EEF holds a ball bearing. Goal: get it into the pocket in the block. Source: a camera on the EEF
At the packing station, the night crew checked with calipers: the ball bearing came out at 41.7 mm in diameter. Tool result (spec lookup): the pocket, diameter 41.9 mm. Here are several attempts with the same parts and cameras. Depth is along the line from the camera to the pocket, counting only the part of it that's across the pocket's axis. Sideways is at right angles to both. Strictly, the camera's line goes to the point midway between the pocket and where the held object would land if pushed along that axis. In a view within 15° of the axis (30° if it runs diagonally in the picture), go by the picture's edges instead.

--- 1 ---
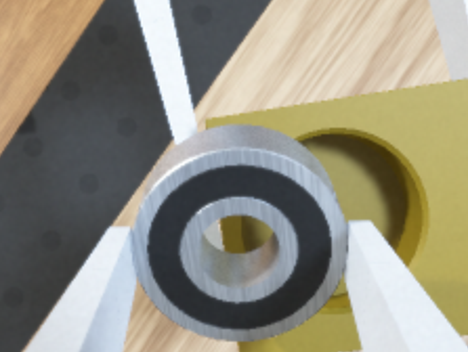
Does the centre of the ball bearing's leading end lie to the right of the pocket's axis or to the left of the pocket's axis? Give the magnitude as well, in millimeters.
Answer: left, 23.7 mm
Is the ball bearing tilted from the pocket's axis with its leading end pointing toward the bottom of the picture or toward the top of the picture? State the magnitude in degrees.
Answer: up, 18 degrees
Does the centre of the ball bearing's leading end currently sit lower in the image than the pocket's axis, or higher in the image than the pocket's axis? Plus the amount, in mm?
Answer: higher, 2.4 mm
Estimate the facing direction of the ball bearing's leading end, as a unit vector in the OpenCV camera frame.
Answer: [0.05, -0.46, 0.89]

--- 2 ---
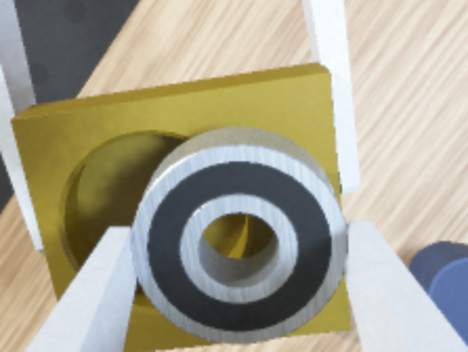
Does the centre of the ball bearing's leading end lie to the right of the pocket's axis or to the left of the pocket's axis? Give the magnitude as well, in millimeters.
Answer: right, 17.9 mm
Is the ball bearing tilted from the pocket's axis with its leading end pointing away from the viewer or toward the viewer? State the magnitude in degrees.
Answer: 0 degrees
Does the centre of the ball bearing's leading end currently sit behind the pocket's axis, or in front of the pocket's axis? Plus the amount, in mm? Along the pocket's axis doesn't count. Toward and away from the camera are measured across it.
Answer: in front, 6.6 mm
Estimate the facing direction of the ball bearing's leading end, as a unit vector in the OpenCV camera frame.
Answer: [0.05, -0.39, 0.92]

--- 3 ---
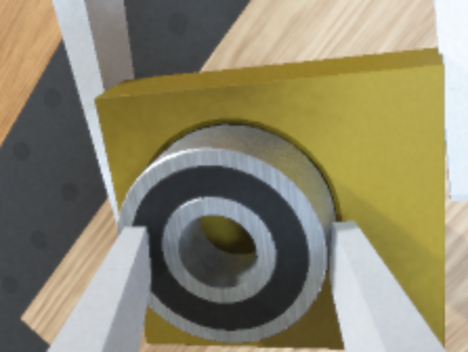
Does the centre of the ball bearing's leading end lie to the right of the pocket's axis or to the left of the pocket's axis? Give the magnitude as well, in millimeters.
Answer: right, 0.1 mm
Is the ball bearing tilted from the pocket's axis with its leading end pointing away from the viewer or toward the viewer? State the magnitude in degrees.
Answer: 0 degrees
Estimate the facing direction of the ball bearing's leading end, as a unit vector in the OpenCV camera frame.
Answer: [0.28, -0.45, 0.85]

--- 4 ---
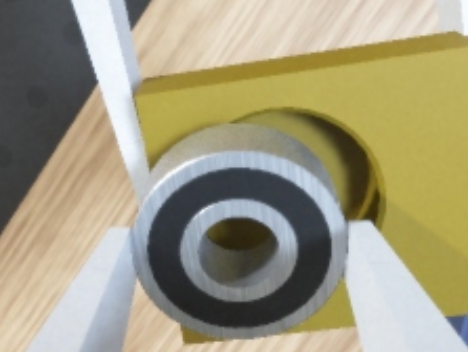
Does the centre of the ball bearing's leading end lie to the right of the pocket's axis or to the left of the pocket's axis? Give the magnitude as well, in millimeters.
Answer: left, 9.3 mm
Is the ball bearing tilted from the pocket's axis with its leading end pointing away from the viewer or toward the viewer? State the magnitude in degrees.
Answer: toward, 3 degrees
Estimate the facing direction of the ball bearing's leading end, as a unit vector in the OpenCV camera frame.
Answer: [0.05, -0.50, 0.86]

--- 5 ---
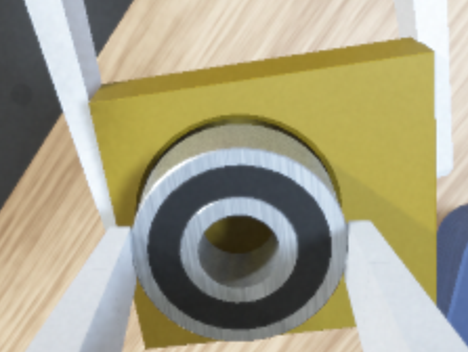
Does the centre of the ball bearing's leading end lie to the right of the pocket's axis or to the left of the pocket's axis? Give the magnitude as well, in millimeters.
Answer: 0.0 mm
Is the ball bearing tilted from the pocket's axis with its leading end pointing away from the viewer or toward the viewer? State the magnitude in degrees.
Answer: 0 degrees
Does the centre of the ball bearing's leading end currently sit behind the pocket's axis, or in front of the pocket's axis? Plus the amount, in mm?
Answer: 0.0 mm
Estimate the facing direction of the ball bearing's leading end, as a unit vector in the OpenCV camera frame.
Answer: [0.05, -0.46, 0.89]

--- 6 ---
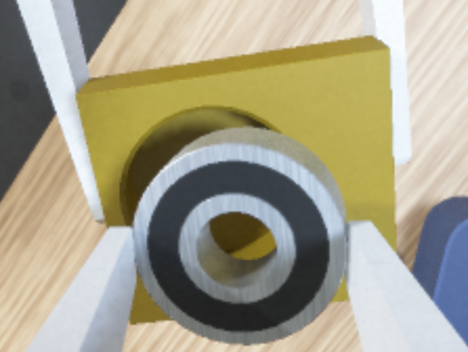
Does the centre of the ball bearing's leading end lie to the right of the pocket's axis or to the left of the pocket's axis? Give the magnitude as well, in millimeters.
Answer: right, 7.3 mm
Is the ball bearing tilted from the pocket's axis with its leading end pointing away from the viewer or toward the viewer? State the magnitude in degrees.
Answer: away, 5 degrees
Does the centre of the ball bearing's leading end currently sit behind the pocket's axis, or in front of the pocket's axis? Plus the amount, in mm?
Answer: in front, 0.8 mm
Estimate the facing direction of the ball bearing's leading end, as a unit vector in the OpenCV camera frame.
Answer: [0.19, -0.38, 0.91]

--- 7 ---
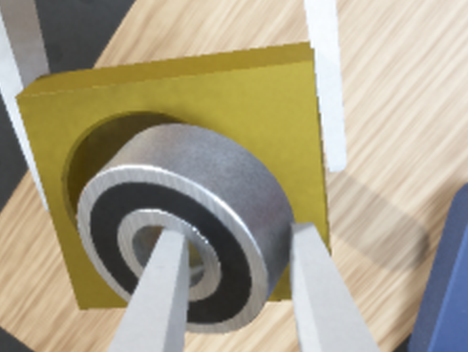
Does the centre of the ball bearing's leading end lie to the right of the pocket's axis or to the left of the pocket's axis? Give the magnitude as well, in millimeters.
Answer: right, 12.0 mm
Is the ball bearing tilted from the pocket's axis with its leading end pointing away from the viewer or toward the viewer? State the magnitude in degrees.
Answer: toward, 17 degrees
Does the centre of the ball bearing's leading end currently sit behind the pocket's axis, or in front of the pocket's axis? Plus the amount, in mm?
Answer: in front, 13.3 mm
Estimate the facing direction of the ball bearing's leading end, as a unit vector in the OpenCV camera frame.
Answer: [0.44, -0.62, 0.65]

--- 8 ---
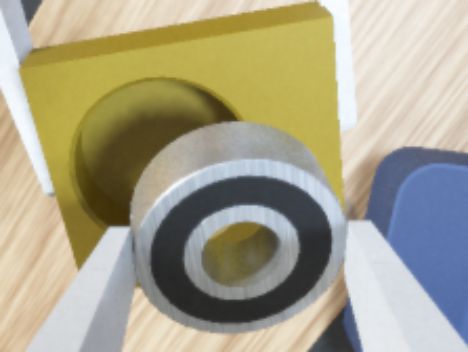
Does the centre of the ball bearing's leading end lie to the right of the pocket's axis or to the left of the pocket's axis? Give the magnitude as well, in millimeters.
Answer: right, 14.3 mm
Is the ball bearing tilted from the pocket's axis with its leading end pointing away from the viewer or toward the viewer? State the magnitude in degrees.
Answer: toward, 6 degrees
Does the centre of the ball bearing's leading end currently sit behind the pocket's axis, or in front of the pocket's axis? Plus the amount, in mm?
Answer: behind, 1.1 mm
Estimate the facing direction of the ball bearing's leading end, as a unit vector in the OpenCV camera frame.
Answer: [-0.11, -0.60, 0.79]
